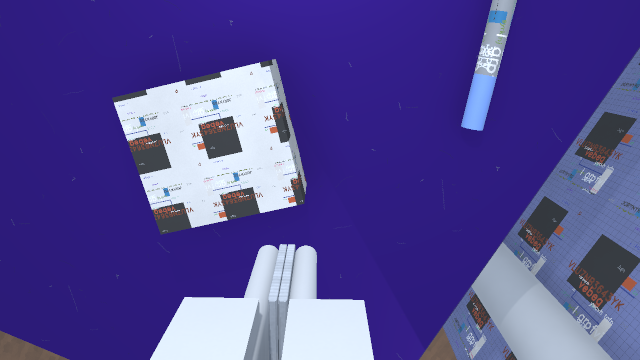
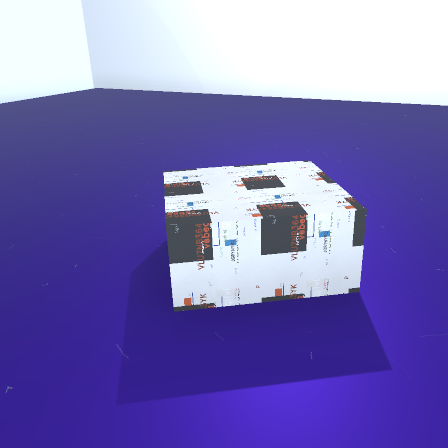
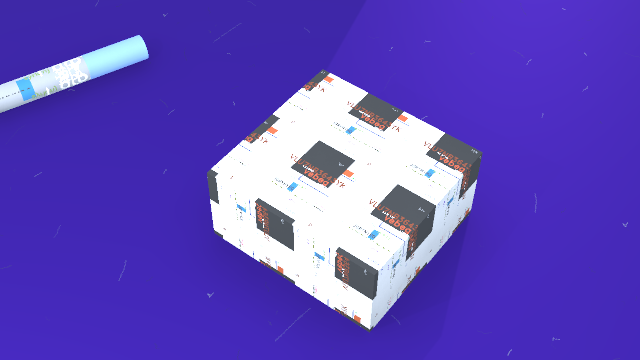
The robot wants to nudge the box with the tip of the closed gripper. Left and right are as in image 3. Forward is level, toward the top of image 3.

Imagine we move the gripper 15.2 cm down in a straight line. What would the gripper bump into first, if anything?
Nothing
